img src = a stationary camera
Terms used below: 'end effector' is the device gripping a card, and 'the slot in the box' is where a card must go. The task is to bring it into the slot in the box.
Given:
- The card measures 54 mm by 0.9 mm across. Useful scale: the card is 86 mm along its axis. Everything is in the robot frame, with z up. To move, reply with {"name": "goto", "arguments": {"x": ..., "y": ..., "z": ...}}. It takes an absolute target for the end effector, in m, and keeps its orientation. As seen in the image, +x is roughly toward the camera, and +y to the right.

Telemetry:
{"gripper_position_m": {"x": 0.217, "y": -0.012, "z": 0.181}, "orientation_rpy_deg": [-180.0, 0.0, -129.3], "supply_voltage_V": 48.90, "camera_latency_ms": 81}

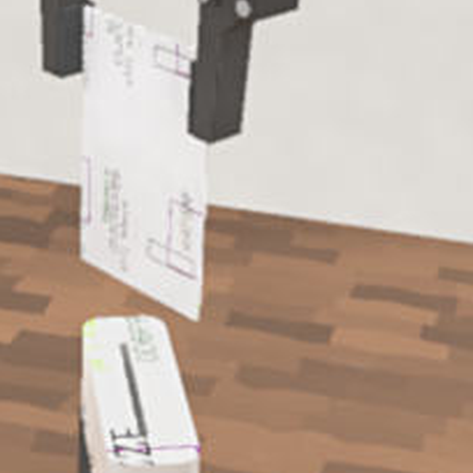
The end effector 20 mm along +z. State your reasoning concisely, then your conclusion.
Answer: Now at {"x": 0.217, "y": -0.012, "z": 0.181}
Move by {"x": 0.000, "y": 0.000, "z": 0.020}
x: 0.217 + 0.000 = 0.217
y: -0.012 + 0.000 = -0.012
z: 0.181 + 0.020 = 0.201
So: {"name": "goto", "arguments": {"x": 0.217, "y": -0.012, "z": 0.201}}
